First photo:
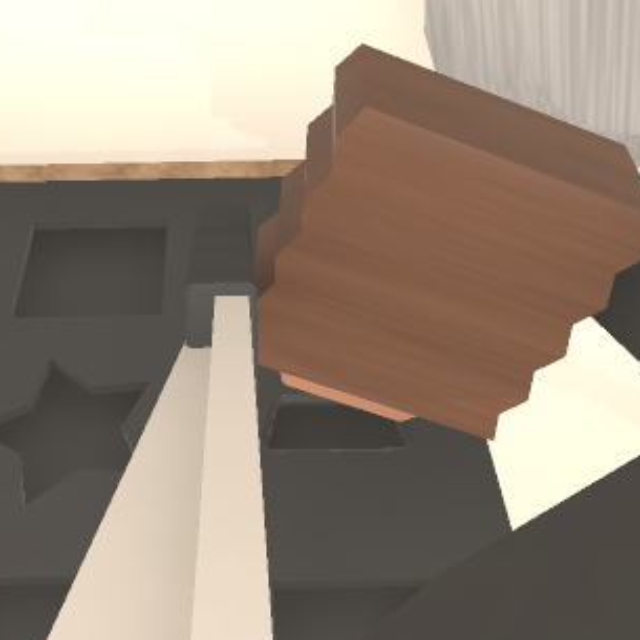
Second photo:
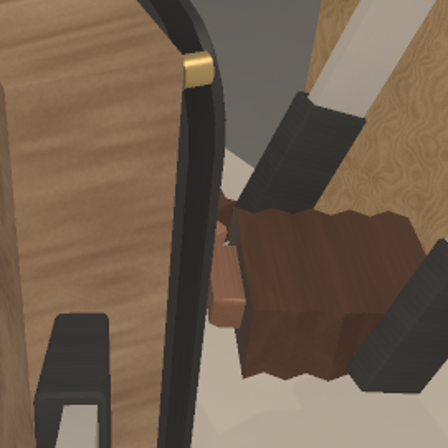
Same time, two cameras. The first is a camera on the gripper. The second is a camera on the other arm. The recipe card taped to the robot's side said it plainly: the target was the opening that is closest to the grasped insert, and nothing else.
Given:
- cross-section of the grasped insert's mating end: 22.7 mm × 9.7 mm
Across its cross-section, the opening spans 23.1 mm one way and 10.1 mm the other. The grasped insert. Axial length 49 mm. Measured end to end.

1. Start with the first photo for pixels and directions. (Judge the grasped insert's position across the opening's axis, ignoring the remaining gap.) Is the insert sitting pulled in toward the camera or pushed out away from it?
Pulled in toward the camera, 2.8 mm.

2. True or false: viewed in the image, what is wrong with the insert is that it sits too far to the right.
True

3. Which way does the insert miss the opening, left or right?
right

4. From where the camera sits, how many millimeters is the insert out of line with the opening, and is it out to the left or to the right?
0.7 mm, to the right

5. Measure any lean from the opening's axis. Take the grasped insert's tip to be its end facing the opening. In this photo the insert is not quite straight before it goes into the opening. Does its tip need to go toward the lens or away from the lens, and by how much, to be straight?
Away from the lens, 5°

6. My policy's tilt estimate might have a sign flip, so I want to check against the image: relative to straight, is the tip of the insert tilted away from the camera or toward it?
The tip is tilted toward the camera.

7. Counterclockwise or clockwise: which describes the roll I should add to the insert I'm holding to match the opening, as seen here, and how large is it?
Counterclockwise, 6°.

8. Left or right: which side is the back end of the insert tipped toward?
Right
